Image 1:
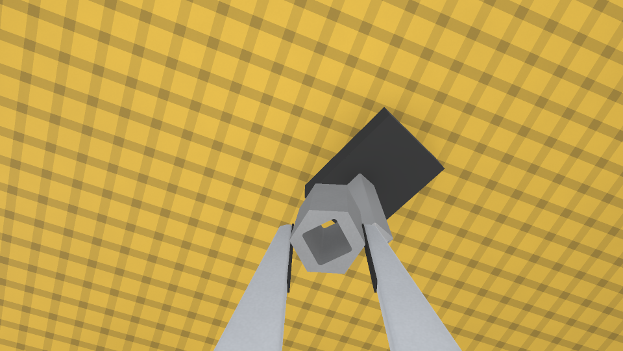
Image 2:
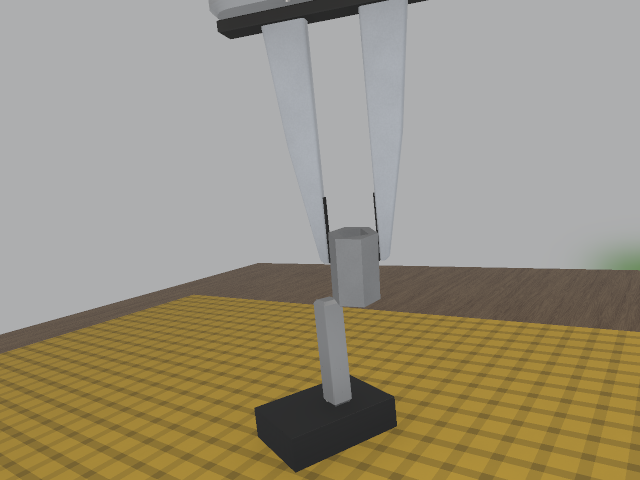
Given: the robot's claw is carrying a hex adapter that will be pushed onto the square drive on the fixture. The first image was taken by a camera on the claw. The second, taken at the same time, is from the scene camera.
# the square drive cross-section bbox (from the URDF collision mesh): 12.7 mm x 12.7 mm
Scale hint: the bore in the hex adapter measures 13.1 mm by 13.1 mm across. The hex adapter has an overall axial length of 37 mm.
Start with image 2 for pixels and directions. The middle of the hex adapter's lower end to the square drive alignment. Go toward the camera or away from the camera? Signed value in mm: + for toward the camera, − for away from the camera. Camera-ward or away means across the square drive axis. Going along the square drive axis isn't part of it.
-23.3

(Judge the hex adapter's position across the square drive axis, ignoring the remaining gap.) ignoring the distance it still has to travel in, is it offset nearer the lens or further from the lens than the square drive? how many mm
nearer the lens, 23.3 mm

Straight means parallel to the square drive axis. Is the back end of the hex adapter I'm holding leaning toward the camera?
Yes.

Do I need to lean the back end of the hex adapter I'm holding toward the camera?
No.

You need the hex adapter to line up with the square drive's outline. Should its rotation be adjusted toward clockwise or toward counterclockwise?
It should be adjusted toward counterclockwise.

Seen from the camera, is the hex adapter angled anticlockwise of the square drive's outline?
No

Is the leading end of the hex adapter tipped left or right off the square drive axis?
Left
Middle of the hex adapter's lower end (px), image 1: (329, 209)
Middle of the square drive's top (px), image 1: (375, 241)
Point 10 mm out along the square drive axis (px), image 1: (378, 253)
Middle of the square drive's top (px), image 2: (327, 299)
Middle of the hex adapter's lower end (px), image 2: (356, 298)
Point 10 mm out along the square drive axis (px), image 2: (325, 282)
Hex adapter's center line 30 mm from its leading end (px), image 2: (353, 244)
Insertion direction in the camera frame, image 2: [0.10, 0.99, 0.11]
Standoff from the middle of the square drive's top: 4.6 mm
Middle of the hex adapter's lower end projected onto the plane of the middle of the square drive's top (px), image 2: (357, 306)
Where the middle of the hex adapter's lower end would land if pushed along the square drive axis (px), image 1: (329, 204)

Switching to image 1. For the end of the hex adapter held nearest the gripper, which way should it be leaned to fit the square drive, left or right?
right

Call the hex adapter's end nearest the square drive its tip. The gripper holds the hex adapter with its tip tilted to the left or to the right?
The tip is tilted to the right.
